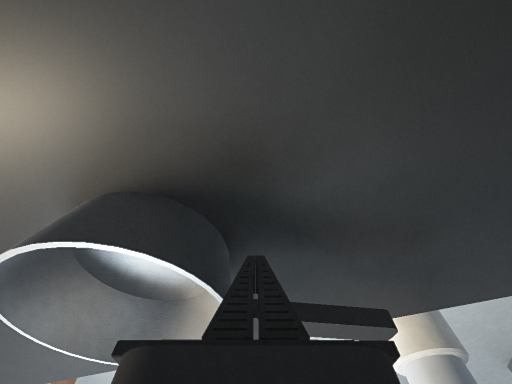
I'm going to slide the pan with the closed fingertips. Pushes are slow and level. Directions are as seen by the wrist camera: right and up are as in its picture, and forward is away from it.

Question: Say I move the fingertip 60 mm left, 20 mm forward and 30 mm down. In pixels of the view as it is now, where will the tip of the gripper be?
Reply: (168, 292)

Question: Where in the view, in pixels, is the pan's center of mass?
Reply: (151, 276)

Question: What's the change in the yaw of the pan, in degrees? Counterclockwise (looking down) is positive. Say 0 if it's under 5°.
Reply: 0

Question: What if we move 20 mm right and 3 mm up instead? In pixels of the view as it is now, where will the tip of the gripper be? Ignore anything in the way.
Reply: (289, 252)

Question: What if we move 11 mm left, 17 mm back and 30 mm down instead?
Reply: (235, 324)
